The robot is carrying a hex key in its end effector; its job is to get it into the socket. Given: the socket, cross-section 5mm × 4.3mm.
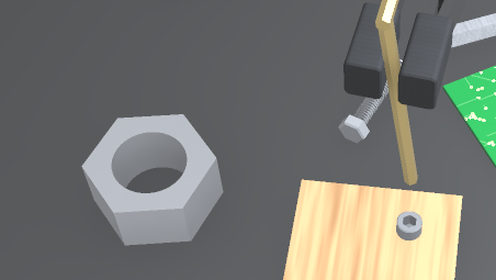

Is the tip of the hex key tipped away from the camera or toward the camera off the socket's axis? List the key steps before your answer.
If it were straight, the hex key would be seen about 35° from end-on
It's seen about 34° from end-on
Its upper end leans 35 - 34 = 1° toward the camera, so its tip points away from the camera
Final answer: away

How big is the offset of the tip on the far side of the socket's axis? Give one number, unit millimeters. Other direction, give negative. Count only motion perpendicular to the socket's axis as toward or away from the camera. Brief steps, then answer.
Tip at (411, 180), socket at (409, 221)
Gap along the axis ≈ 22.7 mm
Pushed straight in, it lands at (409, 219)
Its miss has a component of 1.6 px away from the camera
Scale that way ≈ 2.56 px/mm
Offset = 1.6 / 2.56 = 0.6 mm
Final answer: 0.6

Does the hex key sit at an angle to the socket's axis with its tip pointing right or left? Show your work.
Tip at (411, 180)
50 mm back along its center line: (394, 79)
If it were straight, that would be at (416, 75)
The difference has a component of 21.7 px left
At about 3.66 px/mm, that's 21.7 / 3.66 = 5.9 mm
Its upper end leans asin(5.9 / 50) = 7° that way, so its tip points right
Final answer: right

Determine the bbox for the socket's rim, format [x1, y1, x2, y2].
[402, 215, 416, 227]

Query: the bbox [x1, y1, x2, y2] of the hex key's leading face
[404, 174, 417, 185]

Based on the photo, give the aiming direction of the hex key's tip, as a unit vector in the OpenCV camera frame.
[0.11, 0.49, 0.87]

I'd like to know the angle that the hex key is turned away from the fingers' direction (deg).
93°

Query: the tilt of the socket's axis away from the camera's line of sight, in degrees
33°

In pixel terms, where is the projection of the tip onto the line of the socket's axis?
(411, 181)
